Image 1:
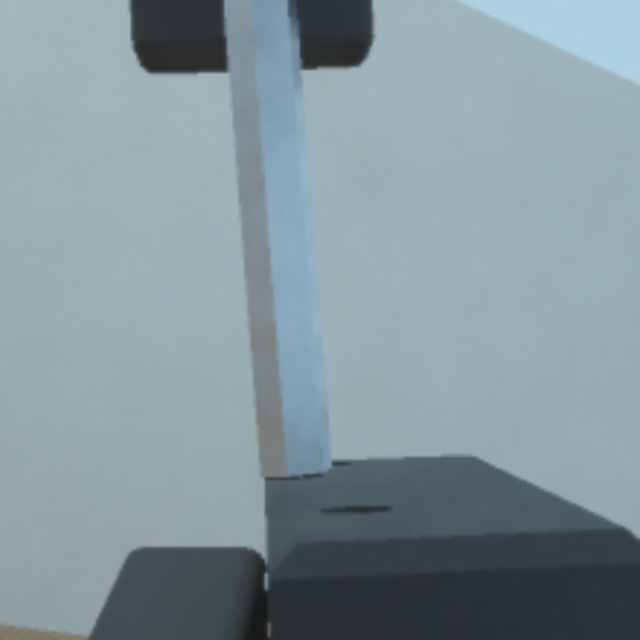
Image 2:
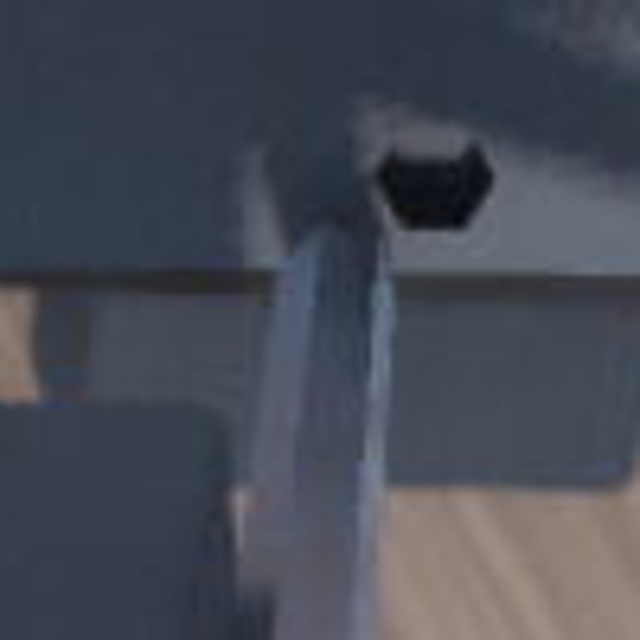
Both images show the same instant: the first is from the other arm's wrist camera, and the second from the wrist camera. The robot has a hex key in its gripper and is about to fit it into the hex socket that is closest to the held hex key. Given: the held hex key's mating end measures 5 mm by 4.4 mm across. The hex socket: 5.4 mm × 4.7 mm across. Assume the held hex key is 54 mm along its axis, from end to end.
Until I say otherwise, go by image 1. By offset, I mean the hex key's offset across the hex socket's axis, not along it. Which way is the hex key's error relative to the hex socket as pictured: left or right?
Left
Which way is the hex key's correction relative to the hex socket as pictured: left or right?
Right
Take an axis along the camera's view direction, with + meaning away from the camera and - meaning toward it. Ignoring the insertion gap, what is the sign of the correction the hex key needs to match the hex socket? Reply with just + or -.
-
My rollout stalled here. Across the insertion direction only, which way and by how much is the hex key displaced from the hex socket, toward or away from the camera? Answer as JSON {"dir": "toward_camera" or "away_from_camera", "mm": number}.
{"dir": "away_from_camera", "mm": 3.9}
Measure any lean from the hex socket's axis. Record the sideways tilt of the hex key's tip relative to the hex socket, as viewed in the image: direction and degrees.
Right, 3°
